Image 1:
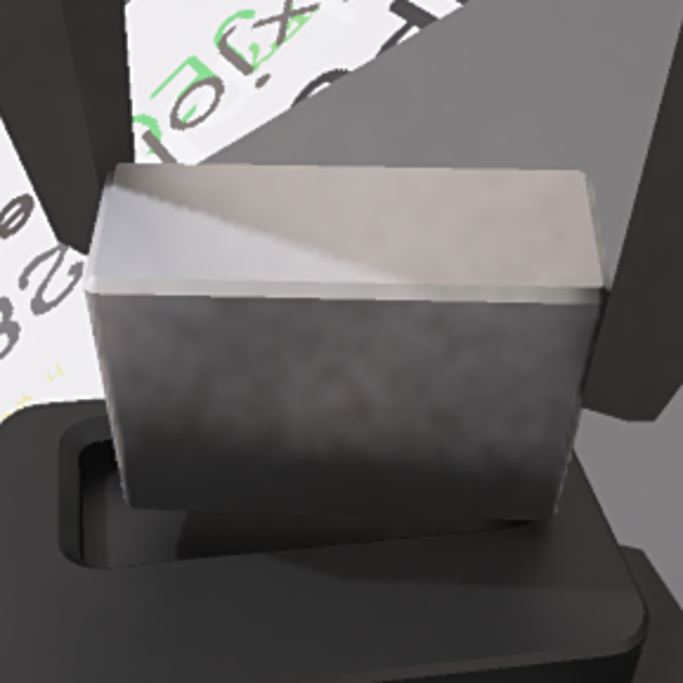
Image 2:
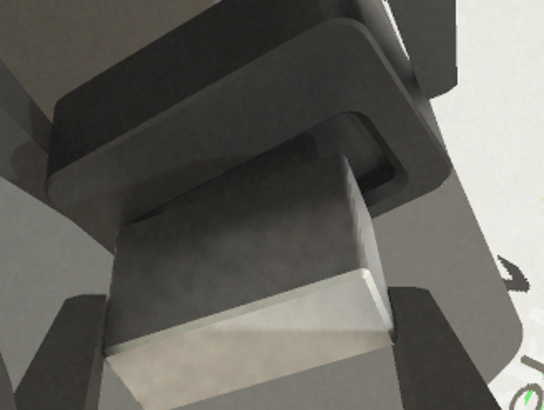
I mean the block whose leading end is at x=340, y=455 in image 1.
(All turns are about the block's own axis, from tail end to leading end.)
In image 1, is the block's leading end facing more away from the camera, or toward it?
away
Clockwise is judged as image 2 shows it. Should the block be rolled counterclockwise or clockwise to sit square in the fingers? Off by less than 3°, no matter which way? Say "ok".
clockwise
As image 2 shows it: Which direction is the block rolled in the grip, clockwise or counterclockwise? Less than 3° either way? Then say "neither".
counterclockwise
